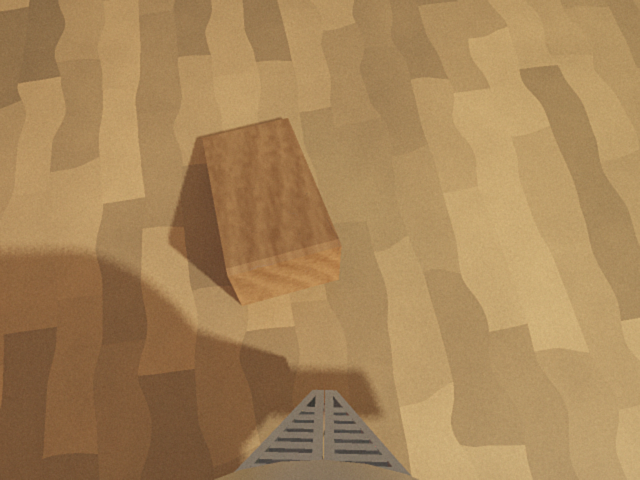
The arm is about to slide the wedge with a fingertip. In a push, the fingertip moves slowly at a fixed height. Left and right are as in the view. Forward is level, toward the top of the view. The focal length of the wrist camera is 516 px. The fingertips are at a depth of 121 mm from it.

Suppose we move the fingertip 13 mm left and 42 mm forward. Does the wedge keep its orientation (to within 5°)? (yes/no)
yes
